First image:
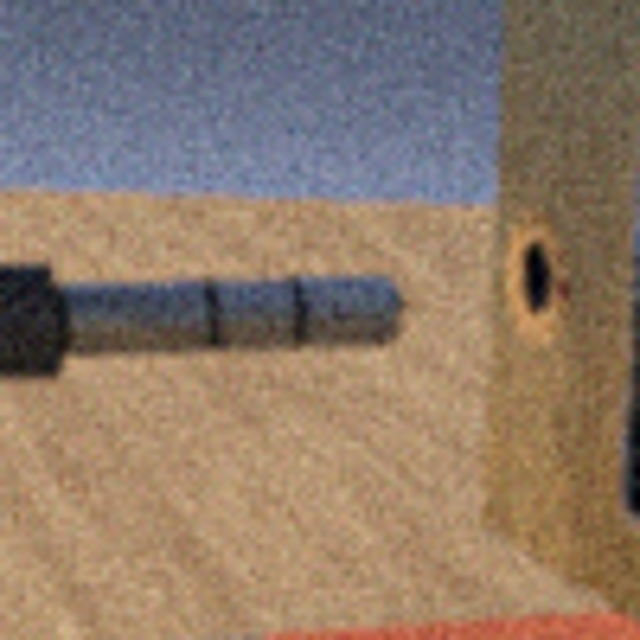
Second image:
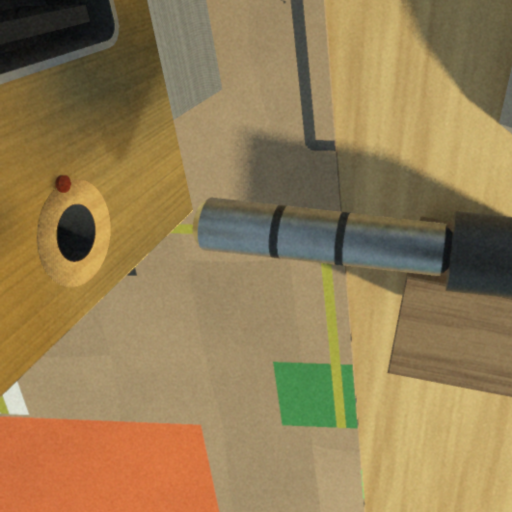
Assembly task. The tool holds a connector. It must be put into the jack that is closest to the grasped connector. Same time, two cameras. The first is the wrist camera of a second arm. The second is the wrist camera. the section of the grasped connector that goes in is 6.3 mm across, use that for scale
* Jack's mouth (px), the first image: (536, 277)
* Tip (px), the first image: (399, 310)
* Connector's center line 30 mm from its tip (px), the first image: (53, 321)
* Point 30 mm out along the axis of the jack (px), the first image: (220, 280)
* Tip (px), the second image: (200, 222)
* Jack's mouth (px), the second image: (76, 232)
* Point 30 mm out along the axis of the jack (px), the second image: (332, 233)
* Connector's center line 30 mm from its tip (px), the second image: (450, 250)
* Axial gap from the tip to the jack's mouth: 13.3 mm
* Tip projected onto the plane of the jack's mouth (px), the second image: (91, 222)
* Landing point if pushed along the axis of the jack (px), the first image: (534, 308)
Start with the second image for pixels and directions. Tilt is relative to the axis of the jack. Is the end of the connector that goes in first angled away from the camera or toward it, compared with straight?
toward
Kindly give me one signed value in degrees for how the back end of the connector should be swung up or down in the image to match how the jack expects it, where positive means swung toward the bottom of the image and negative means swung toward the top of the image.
-6°
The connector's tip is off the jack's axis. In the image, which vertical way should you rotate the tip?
Down
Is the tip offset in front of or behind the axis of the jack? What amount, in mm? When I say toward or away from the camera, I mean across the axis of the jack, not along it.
Behind, 2.6 mm
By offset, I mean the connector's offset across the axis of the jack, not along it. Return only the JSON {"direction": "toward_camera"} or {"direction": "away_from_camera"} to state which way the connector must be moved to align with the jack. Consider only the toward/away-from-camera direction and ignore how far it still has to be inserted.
{"direction": "toward_camera"}
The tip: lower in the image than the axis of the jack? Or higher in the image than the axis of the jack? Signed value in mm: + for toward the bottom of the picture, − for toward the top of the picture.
-1.2
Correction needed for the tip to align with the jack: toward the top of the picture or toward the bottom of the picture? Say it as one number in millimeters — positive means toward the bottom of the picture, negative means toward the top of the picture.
1.2
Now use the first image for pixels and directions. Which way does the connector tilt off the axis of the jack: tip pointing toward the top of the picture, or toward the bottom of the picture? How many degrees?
Up, 1°
